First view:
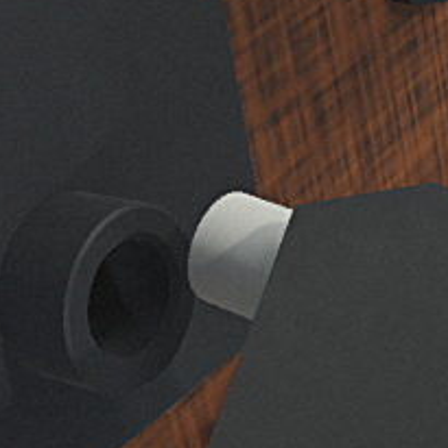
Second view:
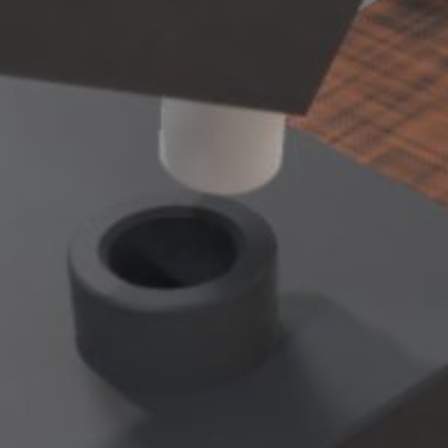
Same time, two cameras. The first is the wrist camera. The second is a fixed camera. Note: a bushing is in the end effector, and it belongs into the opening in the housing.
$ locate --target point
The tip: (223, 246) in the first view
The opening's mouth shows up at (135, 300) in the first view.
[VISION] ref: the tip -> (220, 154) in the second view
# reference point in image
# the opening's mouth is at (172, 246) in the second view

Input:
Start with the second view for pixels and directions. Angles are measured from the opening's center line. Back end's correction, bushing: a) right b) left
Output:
b
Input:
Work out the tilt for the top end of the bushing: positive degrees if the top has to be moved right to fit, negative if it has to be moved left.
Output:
-6°
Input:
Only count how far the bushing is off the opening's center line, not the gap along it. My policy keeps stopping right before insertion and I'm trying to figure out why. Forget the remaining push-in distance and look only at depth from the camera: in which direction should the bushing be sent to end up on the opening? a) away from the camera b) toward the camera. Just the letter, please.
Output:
b
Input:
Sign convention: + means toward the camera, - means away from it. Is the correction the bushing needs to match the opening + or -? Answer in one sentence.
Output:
The correction is +.
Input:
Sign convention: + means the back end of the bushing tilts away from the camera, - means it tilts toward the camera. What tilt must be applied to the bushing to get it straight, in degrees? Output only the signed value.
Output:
+8
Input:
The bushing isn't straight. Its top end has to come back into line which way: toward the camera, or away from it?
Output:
away
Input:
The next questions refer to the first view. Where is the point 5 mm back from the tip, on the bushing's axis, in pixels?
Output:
(263, 261)
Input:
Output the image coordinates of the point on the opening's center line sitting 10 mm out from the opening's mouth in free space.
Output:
(213, 318)
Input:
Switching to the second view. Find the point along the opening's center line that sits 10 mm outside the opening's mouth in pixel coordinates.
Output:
(164, 156)
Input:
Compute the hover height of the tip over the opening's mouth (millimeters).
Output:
5.1 mm
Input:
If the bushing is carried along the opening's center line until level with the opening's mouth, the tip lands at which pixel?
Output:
(223, 198)
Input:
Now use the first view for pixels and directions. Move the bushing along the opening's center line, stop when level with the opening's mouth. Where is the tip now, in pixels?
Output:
(185, 239)
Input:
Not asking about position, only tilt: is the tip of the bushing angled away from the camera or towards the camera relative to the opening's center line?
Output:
towards
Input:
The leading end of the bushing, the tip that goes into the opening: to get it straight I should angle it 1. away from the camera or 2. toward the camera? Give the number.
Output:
1
